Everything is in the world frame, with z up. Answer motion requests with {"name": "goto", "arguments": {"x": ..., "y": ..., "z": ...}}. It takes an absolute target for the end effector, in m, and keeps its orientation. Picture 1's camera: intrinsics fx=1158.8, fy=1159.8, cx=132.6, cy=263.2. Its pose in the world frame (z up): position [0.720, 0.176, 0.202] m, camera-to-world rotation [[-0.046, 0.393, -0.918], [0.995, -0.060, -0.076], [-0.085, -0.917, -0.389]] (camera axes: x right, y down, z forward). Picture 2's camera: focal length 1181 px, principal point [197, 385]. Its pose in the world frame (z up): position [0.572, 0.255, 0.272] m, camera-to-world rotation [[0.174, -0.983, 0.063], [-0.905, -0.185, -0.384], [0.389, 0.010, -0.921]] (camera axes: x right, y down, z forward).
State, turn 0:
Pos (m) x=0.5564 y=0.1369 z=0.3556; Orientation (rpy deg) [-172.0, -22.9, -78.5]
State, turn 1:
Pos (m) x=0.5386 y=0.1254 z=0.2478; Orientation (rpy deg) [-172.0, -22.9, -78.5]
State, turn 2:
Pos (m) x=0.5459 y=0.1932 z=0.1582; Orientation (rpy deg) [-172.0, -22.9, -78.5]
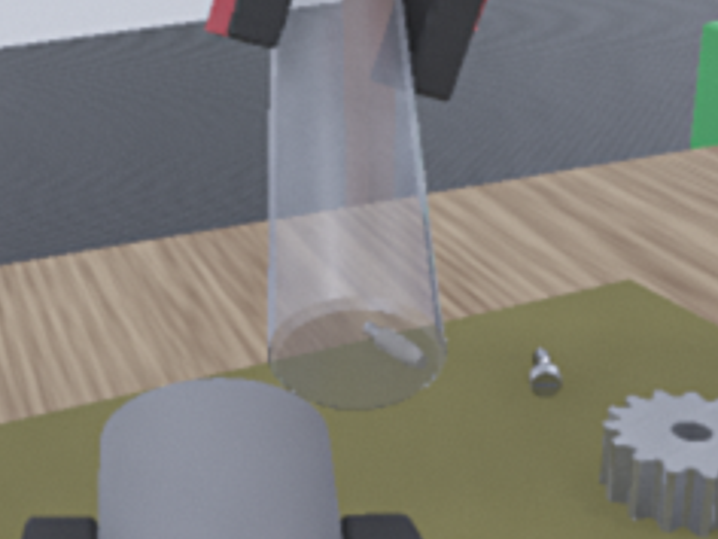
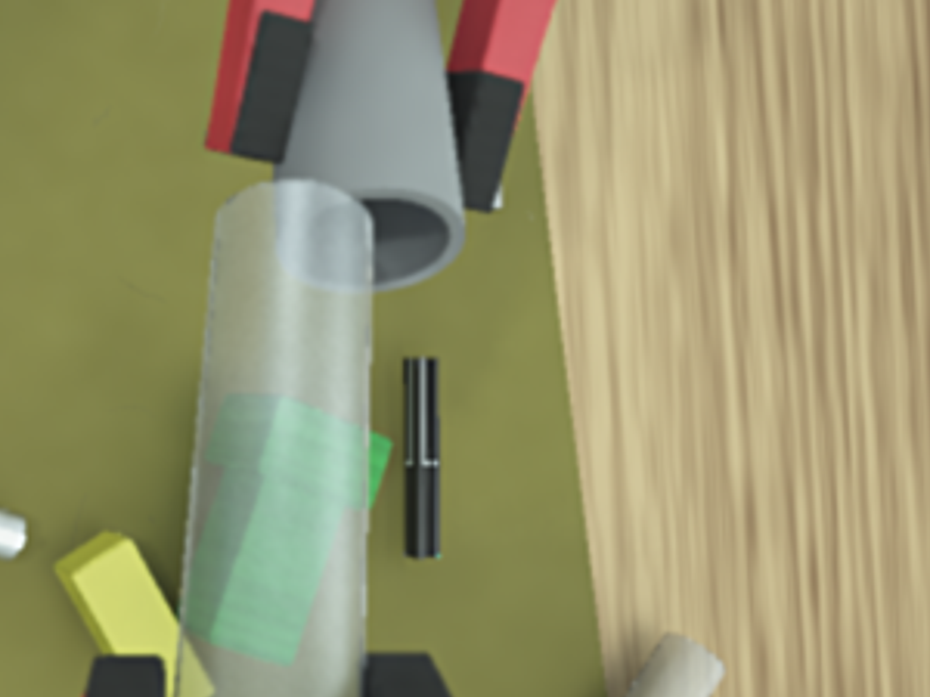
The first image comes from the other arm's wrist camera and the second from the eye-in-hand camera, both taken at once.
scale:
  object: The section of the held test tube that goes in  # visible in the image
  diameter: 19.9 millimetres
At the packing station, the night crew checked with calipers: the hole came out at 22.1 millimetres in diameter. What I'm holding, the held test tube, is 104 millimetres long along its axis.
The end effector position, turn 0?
x=0.5564 y=0.1369 z=0.3556

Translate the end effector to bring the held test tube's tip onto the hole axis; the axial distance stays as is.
{"name": "goto", "arguments": {"x": 0.5429, "y": 0.1767, "z": 0.1518}}
